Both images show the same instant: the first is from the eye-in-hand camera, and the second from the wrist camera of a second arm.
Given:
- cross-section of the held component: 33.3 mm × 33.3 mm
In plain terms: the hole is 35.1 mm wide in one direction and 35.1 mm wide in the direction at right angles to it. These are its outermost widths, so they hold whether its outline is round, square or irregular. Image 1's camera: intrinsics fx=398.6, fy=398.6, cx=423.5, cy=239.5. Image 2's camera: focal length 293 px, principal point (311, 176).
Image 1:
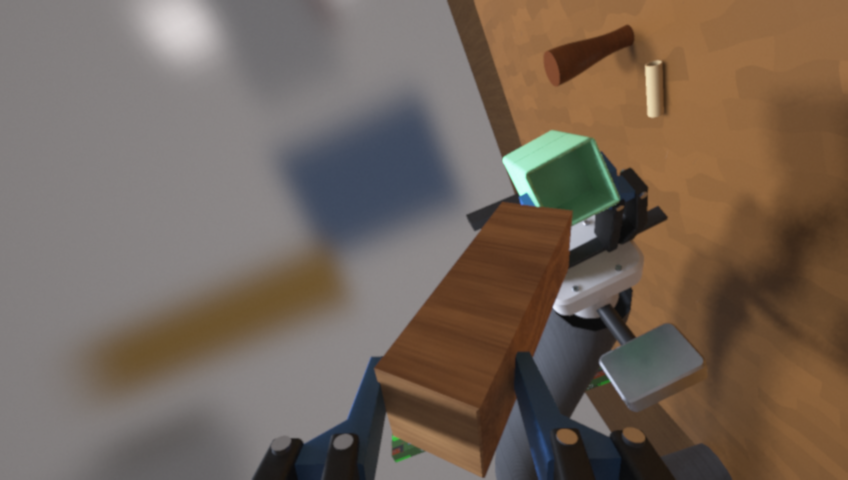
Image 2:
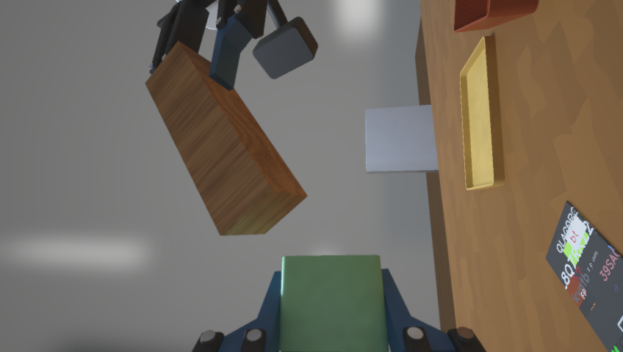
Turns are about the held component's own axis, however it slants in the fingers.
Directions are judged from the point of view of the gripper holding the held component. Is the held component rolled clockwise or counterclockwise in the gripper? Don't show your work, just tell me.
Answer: counterclockwise

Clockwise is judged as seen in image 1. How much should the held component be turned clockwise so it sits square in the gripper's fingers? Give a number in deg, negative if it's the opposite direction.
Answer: 4

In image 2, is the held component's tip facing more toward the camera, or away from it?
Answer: toward
